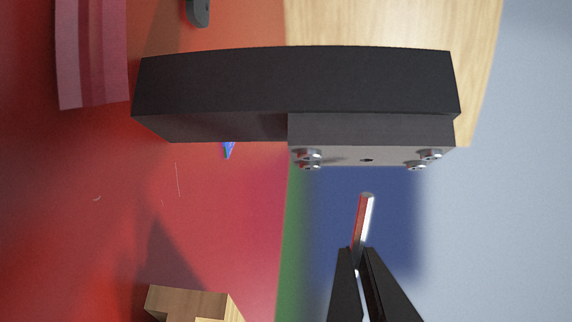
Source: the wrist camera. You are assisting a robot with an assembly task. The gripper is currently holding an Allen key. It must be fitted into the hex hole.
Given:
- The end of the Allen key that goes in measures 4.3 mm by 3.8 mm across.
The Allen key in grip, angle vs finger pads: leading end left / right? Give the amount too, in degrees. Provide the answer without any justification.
right, 3°

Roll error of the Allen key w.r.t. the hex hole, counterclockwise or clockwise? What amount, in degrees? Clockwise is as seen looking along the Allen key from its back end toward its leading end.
Unclear from this view: somewhere between 31° clockwise and 2° counterclockwise. A closer look or another angle would help.

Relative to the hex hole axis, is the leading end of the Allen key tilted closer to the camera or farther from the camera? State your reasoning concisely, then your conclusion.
If it were straight, the Allen key would be seen about 83° from end-on
It's seen about 116° from end-on
Its back end leans 116 - 83 = 33° farther from the camera, so its leading end points closer to the camera
Final answer: closer

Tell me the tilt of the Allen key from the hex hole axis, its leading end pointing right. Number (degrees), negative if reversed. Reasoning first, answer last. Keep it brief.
Leading end at (367, 194)
20 mm back along its center line: (356, 247)
If it were straight, that would be at (367, 261)
The difference has a component of 11.1 px left
At about 3.19 px/mm, that's 11.1 / 3.19 = 3.5 mm
Its back end leans asin(3.5 / 20) = 10° that way, so its leading end points right
Final answer: 10

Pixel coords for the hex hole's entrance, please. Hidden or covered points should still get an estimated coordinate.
(366, 160)

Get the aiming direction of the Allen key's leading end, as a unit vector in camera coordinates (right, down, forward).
[0.05, -0.92, -0.38]

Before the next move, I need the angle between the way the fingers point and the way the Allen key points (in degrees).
85°

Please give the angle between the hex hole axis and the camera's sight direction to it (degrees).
77°

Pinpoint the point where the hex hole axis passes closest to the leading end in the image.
(367, 194)

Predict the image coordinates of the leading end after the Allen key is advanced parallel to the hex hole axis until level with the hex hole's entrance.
(366, 160)

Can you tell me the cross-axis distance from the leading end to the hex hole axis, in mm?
0.1 mm
